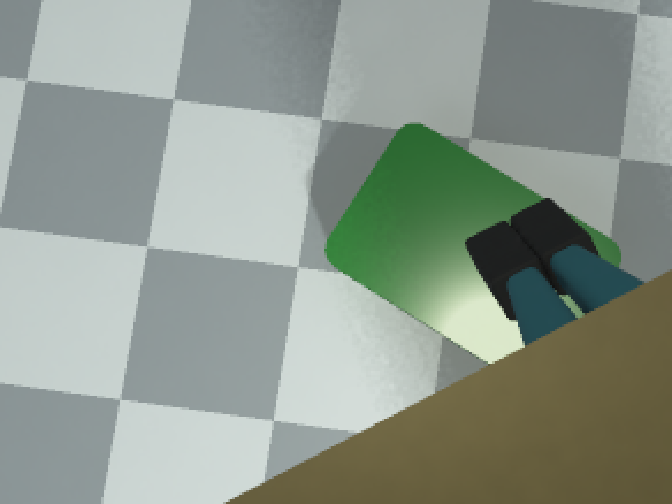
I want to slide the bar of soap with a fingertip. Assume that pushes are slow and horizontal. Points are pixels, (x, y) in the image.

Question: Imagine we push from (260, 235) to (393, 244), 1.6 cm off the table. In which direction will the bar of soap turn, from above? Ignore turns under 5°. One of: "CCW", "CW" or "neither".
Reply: neither
